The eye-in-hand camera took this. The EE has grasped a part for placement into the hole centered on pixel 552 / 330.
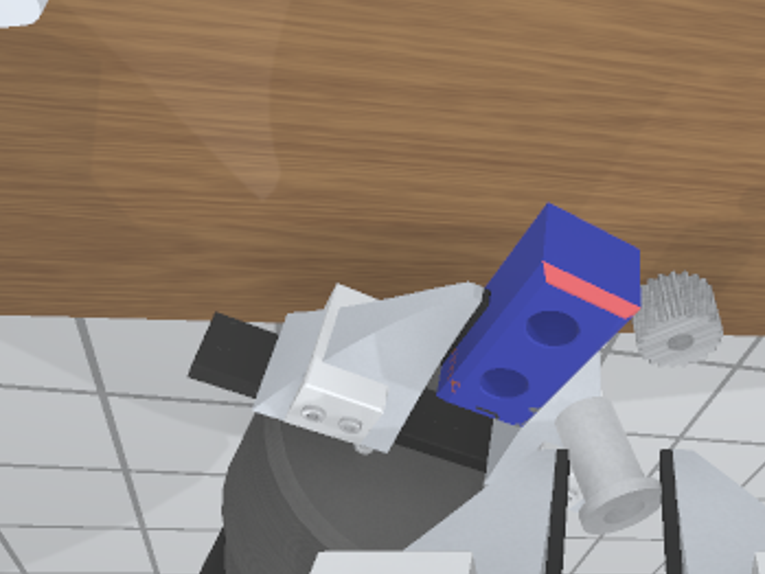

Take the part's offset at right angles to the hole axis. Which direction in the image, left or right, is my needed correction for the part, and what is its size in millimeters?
Left, 6 mm

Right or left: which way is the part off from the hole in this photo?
It's off to the right.

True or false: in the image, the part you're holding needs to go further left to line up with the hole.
True

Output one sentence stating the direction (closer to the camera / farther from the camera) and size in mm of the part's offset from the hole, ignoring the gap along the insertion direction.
The part is 10 mm closer to the camera.

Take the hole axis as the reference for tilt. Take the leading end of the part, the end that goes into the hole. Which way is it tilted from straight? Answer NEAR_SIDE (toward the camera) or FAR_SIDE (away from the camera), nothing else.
NEAR_SIDE

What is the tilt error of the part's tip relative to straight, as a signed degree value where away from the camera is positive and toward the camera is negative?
-3.7°

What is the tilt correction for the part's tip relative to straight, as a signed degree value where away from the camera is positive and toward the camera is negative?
+3.7°

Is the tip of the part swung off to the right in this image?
No.
